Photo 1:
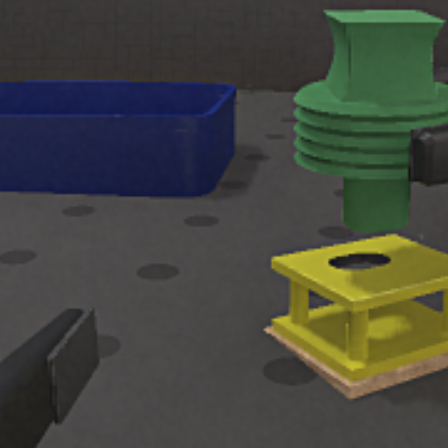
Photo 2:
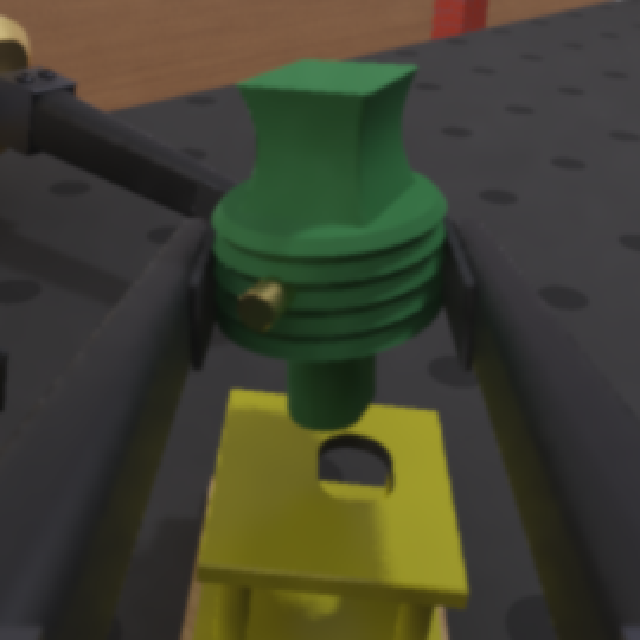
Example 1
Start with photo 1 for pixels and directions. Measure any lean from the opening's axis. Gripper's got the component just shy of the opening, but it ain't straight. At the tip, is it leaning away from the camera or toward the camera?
Away
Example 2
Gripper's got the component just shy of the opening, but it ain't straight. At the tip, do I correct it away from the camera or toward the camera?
Toward
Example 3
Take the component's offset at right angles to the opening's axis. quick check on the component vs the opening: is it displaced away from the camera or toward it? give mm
toward the camera, 3.8 mm
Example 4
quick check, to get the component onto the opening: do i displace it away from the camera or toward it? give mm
away from the camera, 3.8 mm
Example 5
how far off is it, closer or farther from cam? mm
closer, 3.8 mm
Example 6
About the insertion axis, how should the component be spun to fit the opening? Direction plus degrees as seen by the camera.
CCW 21°
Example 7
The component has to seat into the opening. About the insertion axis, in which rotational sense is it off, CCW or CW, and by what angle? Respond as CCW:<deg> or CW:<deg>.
CW:21
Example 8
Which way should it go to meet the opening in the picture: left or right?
Left
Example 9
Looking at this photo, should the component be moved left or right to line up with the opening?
It should be moved left.
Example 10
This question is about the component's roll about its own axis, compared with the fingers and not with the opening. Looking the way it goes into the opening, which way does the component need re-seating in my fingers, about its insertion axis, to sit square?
Counterclockwise
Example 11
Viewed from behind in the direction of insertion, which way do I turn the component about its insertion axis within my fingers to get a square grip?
Anticlockwise
